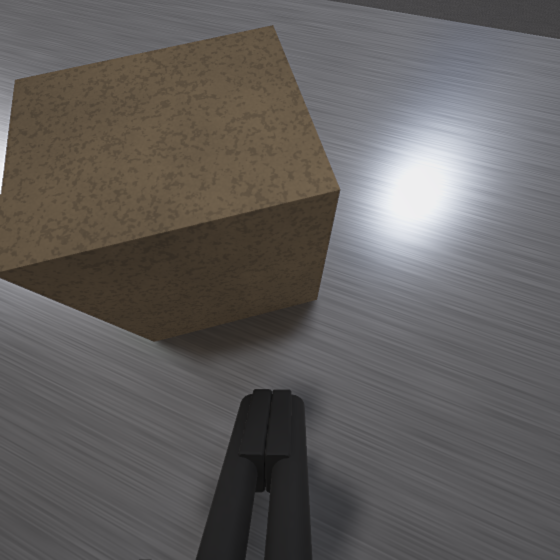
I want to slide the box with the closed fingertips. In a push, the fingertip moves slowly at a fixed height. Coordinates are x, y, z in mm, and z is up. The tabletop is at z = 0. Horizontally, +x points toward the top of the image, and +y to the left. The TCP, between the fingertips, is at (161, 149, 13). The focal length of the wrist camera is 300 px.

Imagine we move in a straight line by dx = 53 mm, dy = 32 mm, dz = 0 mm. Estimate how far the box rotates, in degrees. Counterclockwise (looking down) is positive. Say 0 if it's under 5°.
-14
